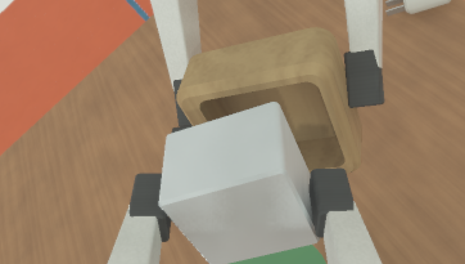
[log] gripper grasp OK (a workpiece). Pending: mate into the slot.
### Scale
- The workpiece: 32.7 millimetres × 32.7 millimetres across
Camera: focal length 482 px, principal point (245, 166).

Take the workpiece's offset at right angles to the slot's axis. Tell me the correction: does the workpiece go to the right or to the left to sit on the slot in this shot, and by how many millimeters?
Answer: To the right, 8.3 millimeters
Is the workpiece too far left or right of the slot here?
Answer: left
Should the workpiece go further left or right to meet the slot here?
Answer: right
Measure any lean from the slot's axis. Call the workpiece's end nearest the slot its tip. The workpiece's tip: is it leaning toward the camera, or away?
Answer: away
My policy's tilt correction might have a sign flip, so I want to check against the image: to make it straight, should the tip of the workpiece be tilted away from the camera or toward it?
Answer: The tip should be tilted toward the camera.
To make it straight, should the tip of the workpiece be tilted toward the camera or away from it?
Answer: The tip should be tilted 5° toward the camera.
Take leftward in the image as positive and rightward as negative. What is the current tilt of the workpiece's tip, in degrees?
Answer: 11°
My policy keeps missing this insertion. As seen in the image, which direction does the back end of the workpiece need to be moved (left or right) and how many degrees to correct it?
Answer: Left, 11 degrees
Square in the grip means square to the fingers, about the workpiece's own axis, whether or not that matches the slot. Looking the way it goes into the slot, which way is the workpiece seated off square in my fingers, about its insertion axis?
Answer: Counterclockwise
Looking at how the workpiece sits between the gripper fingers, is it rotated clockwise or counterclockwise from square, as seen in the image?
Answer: Counterclockwise
